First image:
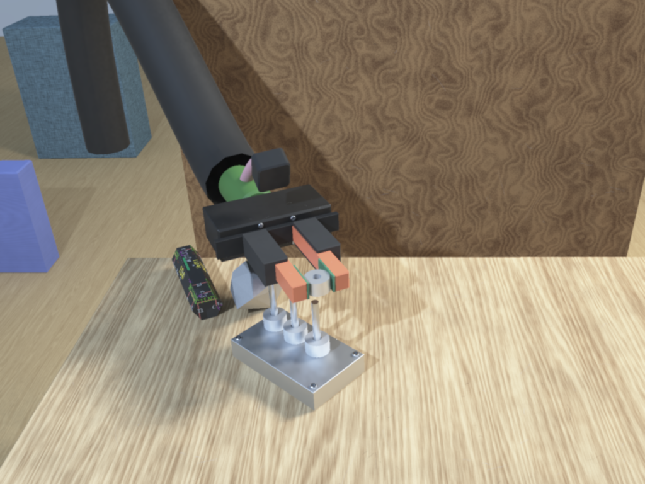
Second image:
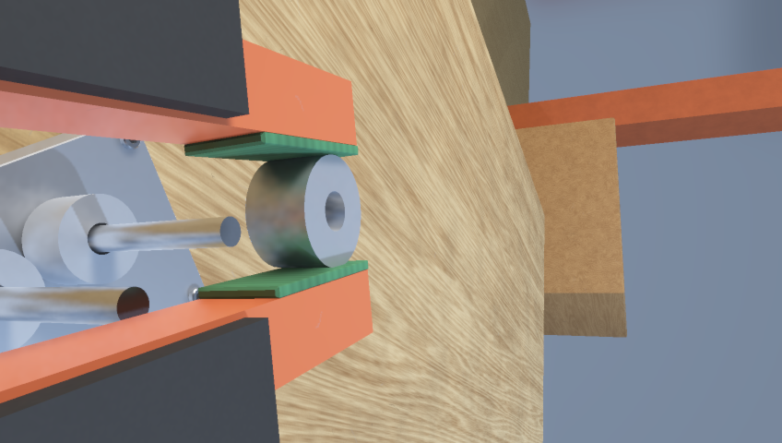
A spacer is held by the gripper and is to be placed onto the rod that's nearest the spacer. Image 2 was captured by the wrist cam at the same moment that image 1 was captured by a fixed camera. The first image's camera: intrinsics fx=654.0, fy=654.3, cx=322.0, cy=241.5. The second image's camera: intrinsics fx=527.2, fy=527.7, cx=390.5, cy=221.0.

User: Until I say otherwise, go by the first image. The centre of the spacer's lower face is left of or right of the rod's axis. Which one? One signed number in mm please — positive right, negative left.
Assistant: +3

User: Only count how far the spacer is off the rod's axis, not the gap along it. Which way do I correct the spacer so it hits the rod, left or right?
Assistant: left

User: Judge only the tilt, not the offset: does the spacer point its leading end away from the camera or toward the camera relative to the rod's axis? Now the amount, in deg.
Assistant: Away, 1 degree

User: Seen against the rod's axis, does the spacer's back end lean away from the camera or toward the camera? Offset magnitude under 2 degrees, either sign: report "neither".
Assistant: neither
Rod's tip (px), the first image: [314, 302]
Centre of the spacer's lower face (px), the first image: [317, 289]
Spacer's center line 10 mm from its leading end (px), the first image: [317, 280]
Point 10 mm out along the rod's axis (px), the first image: [314, 292]
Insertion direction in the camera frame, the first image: [0.04, 0.86, 0.51]
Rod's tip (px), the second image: [230, 231]
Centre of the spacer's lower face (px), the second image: [279, 213]
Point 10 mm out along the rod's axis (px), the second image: [267, 229]
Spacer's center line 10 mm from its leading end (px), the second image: [320, 211]
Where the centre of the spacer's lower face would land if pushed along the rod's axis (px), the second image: [231, 216]
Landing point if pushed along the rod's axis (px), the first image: [318, 301]
